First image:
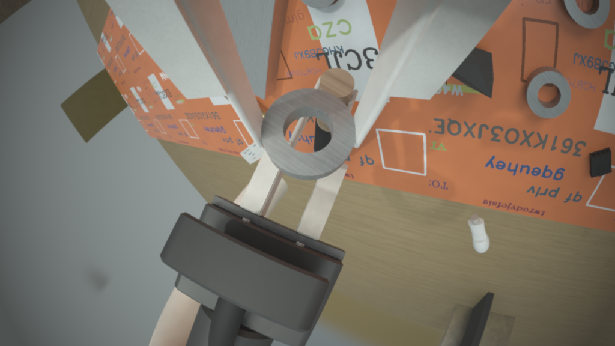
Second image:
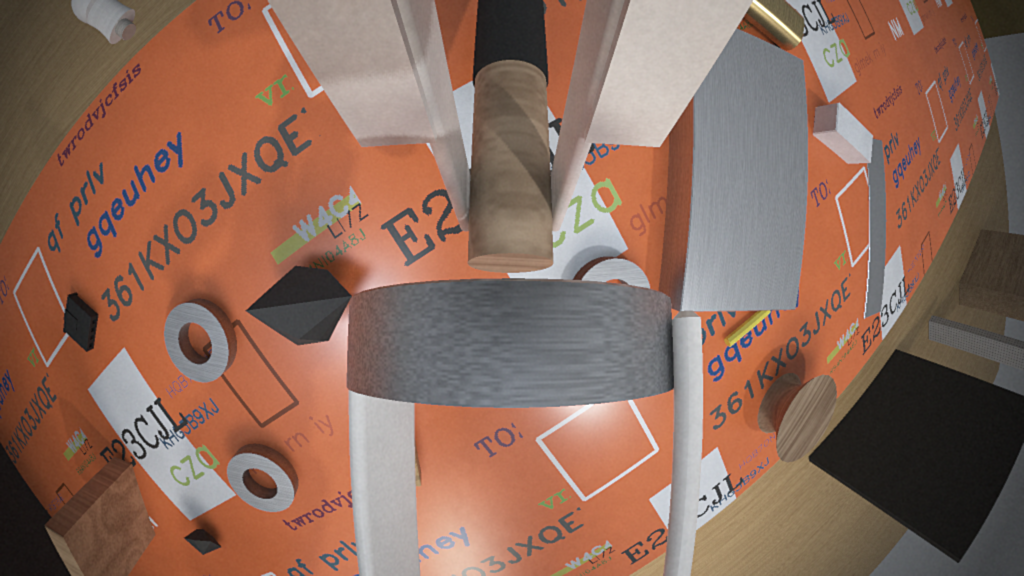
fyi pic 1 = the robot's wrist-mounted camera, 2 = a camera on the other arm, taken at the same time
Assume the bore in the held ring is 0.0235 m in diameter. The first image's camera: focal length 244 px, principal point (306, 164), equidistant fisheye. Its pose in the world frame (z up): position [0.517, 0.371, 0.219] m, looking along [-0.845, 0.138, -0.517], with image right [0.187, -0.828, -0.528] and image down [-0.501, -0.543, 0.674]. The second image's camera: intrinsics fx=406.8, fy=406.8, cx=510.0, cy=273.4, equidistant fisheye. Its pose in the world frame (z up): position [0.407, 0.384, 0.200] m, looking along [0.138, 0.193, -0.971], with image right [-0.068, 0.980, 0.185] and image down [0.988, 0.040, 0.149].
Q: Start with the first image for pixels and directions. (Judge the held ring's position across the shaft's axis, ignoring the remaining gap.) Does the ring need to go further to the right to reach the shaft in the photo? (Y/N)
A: Y

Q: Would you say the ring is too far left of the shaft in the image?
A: Yes

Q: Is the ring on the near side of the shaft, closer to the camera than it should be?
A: Yes

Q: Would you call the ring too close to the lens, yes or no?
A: Yes
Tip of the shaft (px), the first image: (337, 82)
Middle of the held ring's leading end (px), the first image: (308, 137)
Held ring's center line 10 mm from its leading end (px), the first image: (308, 129)
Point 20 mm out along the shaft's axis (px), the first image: (340, 63)
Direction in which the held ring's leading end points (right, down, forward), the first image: [0.01, 0.24, 0.97]
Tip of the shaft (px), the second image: (510, 264)
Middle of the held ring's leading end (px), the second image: (510, 308)
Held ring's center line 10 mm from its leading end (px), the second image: (510, 378)
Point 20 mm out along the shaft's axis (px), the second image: (510, 338)
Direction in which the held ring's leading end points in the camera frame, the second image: [0.00, -0.98, 0.20]
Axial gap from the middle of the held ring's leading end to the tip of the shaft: 17.9 mm
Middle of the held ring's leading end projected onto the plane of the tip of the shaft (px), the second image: (510, 190)
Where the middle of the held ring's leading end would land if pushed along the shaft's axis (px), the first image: (308, 147)

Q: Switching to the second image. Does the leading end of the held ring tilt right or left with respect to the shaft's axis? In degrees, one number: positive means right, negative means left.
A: 0
